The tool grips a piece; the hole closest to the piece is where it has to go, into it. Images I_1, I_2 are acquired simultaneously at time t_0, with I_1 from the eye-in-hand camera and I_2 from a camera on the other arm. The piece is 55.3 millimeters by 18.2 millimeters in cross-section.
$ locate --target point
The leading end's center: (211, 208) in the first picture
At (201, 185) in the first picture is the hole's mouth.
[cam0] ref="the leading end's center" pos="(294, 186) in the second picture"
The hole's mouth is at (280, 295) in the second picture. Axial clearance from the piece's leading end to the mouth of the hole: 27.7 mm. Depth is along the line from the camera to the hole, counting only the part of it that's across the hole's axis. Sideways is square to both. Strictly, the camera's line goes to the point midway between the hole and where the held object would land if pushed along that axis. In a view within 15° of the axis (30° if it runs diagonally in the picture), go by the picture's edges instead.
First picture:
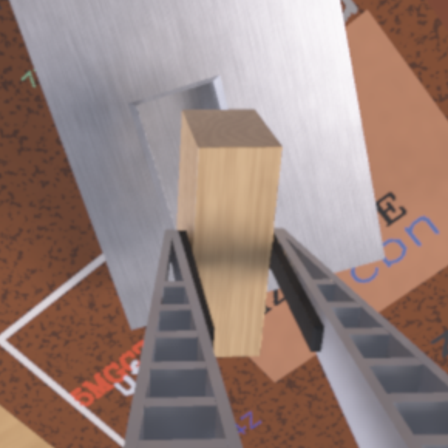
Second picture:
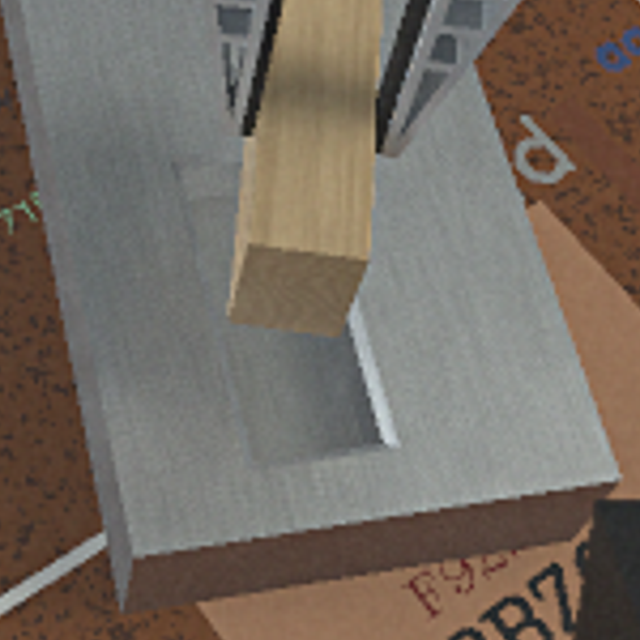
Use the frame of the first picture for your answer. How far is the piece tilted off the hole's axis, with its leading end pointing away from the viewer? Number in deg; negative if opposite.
-0.1

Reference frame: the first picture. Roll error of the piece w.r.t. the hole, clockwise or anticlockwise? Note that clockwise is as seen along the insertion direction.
clockwise

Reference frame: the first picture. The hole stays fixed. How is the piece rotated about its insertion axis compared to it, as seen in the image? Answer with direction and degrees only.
clockwise 17.6 degrees

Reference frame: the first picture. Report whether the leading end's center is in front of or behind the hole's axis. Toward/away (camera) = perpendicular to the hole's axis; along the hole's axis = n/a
in front

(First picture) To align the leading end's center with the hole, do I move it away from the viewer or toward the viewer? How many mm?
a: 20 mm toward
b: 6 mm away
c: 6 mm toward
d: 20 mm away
b
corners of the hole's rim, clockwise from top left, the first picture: (136, 107), (214, 83), (259, 256), (189, 276)
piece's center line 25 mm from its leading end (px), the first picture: (230, 257)
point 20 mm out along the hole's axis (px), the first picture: (212, 215)
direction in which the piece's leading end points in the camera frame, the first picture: [-0.03, -0.39, 0.92]
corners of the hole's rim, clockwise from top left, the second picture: (182, 164), (302, 148), (386, 439), (255, 459)
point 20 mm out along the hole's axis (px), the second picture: (297, 241)
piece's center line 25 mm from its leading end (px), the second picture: (318, 103)
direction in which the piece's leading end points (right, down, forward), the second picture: [-0.06, 0.51, 0.86]
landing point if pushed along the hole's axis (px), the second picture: (271, 265)
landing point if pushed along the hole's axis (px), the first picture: (195, 167)
